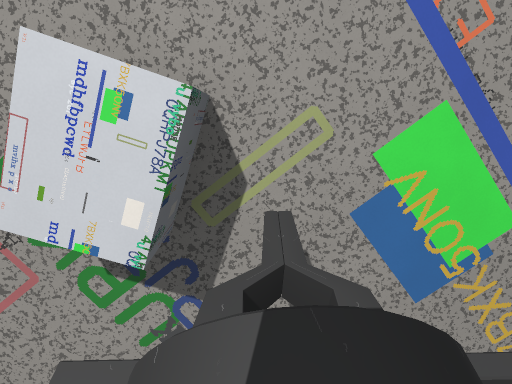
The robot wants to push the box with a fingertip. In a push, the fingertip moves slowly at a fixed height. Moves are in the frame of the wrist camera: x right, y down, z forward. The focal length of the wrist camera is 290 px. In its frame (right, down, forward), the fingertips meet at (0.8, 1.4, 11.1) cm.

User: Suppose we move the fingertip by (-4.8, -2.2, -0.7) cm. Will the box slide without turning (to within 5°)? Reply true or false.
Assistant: true

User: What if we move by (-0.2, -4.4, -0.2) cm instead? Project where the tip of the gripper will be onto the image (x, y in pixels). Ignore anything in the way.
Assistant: (272, 111)

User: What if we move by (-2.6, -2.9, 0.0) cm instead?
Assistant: (210, 152)

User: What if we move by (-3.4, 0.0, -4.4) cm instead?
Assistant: (144, 251)

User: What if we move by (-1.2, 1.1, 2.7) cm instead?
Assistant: (247, 243)

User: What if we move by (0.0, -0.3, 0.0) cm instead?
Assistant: (276, 220)
